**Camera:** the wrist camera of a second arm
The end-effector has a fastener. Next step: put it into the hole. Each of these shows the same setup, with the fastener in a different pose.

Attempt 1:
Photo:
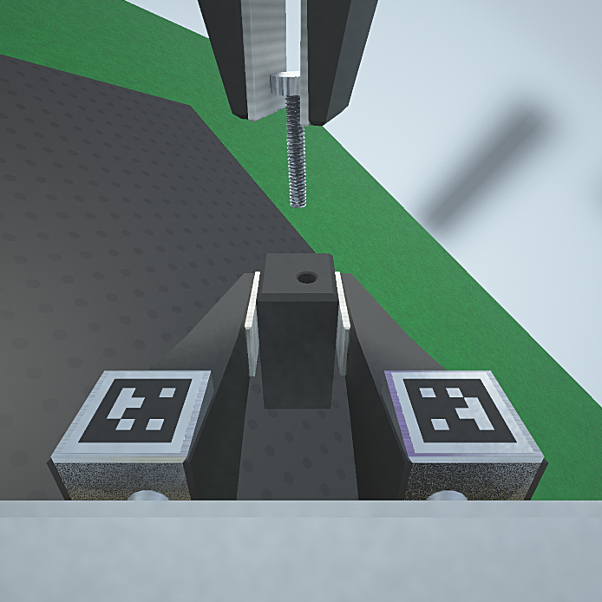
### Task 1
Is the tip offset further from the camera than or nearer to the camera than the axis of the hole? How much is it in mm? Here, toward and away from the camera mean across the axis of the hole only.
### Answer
8.3 mm nearer
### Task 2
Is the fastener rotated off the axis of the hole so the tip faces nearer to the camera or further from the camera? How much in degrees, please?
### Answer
1 deg nearer
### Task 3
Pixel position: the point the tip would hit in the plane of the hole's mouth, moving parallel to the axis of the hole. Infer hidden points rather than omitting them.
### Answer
(298, 293)
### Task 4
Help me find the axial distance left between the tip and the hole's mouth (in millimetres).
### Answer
26.0

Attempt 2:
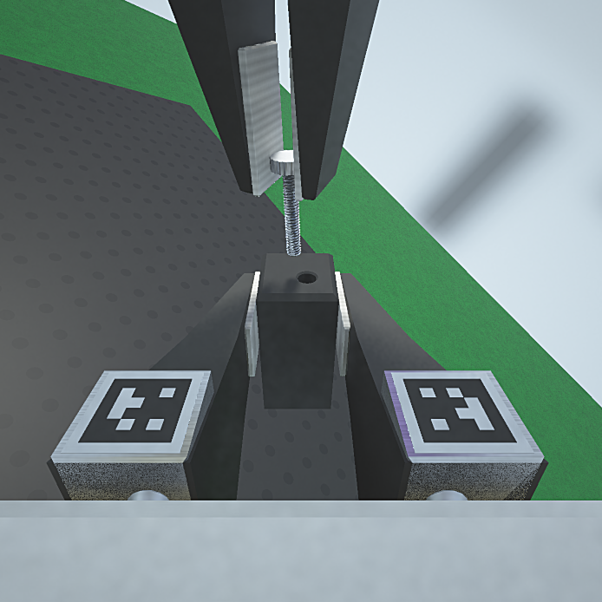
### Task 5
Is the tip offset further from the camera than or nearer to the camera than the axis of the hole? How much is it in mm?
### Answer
1.4 mm further
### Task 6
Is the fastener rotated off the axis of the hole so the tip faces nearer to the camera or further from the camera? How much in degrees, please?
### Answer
0 deg
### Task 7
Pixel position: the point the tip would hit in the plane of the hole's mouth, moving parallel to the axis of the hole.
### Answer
(293, 274)
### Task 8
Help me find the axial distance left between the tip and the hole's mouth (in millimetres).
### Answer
7.3

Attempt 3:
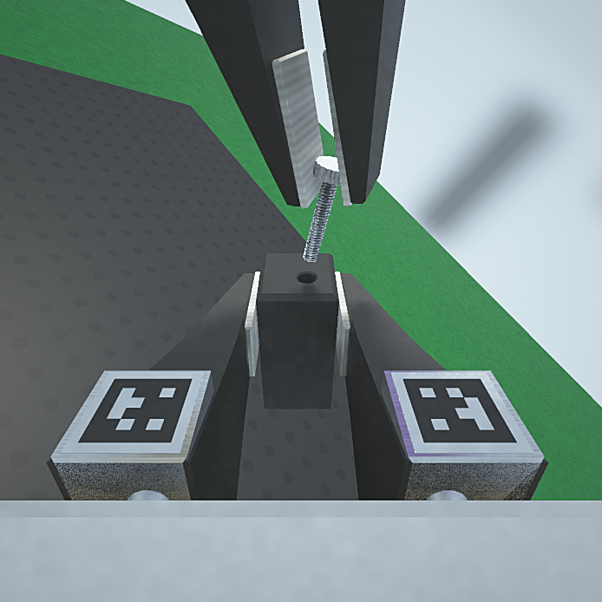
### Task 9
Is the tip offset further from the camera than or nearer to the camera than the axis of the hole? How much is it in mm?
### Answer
1.4 mm nearer
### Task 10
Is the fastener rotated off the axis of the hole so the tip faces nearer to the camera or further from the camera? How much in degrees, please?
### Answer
2 deg further
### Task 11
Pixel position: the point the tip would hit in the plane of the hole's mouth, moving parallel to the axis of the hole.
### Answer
(309, 279)
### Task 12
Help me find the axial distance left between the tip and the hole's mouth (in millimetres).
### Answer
7.1

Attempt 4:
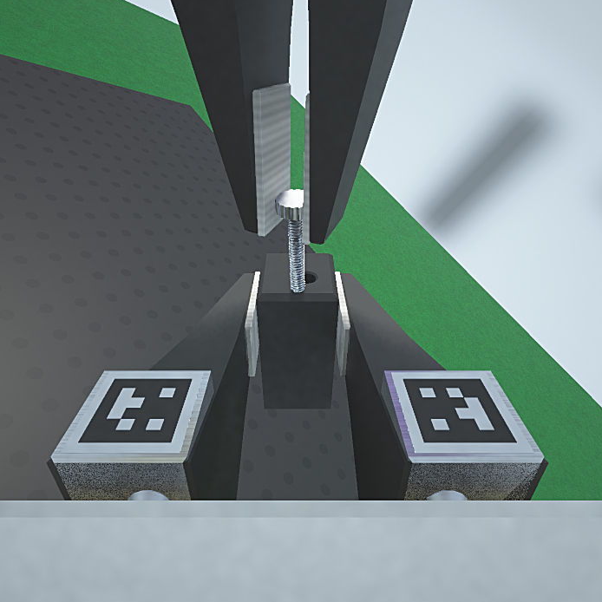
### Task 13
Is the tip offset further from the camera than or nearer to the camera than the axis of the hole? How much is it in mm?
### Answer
6.2 mm nearer
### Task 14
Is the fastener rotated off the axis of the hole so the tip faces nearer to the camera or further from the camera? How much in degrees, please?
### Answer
4 deg further
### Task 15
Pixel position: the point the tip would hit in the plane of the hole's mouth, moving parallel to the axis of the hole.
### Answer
(297, 289)
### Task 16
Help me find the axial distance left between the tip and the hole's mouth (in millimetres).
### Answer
0.3

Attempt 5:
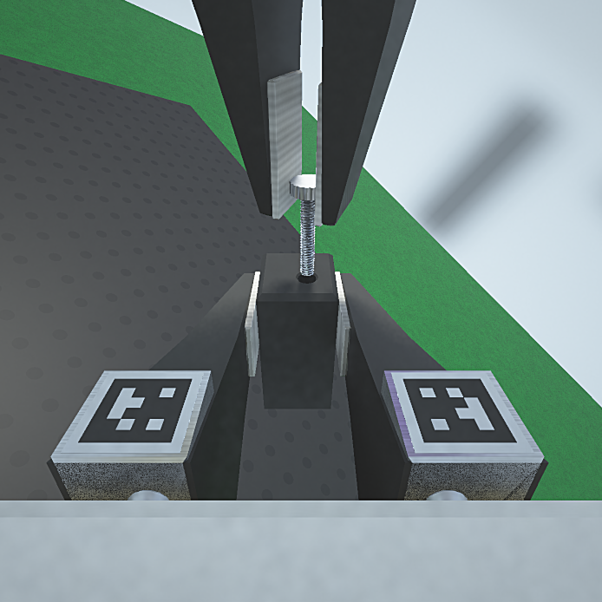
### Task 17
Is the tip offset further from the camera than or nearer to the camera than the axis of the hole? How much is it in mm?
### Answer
0.0 mm
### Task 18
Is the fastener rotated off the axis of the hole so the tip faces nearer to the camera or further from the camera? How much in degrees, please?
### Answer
0 deg
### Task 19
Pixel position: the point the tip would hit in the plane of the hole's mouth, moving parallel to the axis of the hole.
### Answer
(307, 277)
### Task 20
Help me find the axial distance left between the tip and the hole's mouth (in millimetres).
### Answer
1.5

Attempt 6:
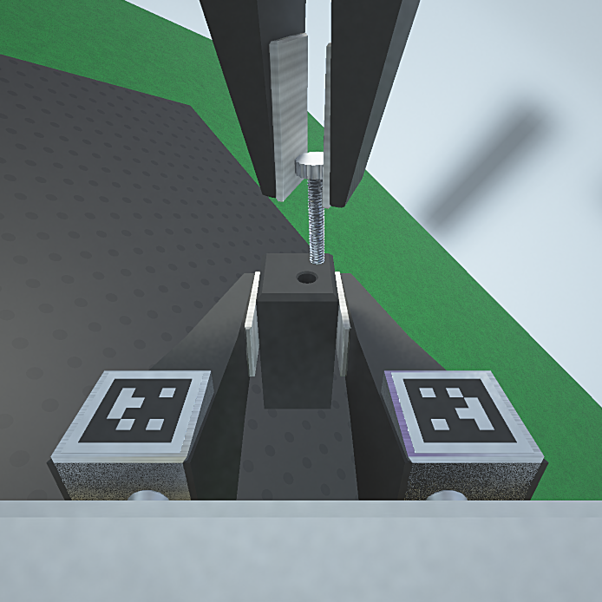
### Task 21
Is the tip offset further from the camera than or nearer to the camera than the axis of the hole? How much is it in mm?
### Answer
5.4 mm nearer
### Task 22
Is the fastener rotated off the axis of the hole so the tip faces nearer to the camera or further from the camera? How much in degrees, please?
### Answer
0 deg
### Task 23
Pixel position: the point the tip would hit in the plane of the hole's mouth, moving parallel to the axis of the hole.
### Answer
(316, 287)
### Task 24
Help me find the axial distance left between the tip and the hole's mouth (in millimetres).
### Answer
8.9

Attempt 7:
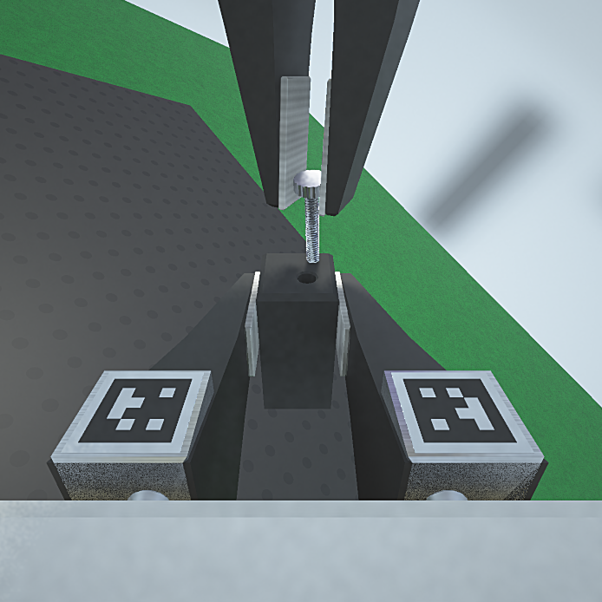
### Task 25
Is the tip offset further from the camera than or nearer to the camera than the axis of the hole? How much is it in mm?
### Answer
9.3 mm further
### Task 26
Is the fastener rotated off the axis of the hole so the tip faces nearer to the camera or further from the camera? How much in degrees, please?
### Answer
8 deg further
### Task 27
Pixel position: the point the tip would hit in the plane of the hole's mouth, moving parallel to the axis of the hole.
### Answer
(313, 260)
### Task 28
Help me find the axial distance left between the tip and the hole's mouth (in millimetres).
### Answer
0.4

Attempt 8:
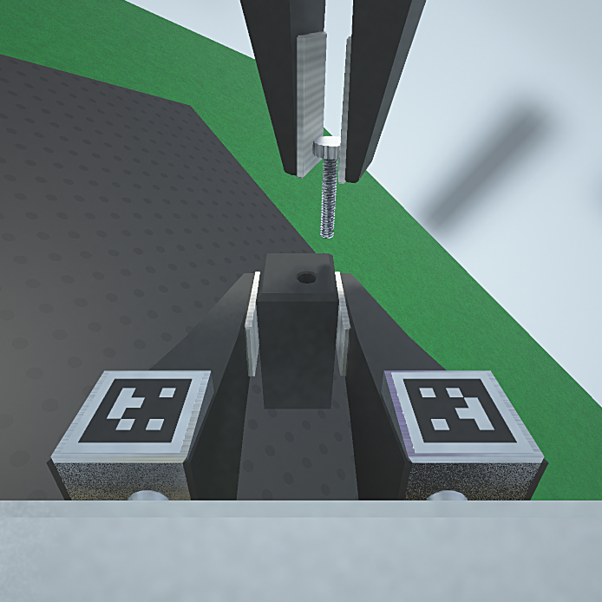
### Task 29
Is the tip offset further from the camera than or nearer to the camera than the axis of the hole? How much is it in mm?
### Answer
9.9 mm further
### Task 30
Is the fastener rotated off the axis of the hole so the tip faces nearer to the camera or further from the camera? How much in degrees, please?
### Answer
0 deg
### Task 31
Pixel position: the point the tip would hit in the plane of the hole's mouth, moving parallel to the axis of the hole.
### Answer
(325, 260)
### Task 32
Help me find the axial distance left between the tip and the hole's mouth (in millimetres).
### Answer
8.6
